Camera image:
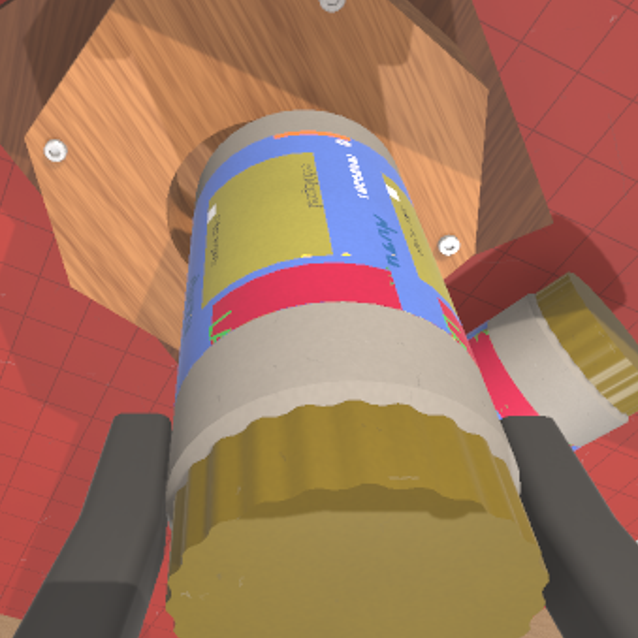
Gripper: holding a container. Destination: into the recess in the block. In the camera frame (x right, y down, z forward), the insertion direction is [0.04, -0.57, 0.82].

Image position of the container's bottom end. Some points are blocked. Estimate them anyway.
(297, 203)

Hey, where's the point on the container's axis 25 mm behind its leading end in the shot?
(306, 263)

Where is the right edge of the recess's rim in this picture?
(375, 210)

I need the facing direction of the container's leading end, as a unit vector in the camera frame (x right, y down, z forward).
[0.01, -0.56, 0.83]

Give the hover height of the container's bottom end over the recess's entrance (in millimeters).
7.3

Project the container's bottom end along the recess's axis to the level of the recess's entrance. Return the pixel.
(296, 188)

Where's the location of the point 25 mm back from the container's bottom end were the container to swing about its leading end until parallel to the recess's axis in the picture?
(302, 263)

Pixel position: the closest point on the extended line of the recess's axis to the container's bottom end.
(270, 232)

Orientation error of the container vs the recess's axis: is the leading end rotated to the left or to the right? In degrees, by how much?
1° left

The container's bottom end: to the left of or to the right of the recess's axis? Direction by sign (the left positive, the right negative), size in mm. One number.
-6.8

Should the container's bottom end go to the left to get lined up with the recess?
yes

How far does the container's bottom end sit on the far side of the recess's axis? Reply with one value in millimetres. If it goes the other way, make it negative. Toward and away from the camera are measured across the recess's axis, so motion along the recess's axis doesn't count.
-7.6

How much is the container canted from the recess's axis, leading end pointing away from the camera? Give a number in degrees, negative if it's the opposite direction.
0
